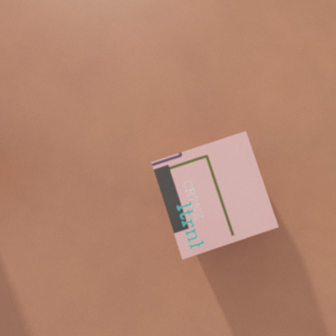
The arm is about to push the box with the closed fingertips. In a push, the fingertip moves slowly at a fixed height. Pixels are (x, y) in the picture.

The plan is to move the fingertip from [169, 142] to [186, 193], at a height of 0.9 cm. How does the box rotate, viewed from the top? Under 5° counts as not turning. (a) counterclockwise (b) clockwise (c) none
a
